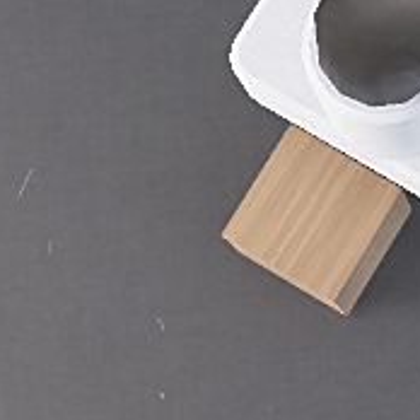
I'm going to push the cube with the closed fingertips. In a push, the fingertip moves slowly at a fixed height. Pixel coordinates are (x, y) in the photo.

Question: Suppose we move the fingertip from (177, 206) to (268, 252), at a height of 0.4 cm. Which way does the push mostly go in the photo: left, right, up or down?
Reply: right

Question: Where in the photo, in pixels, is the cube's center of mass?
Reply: (319, 222)

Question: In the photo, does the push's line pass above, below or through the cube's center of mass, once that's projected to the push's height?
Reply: Below it

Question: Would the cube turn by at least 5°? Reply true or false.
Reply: true
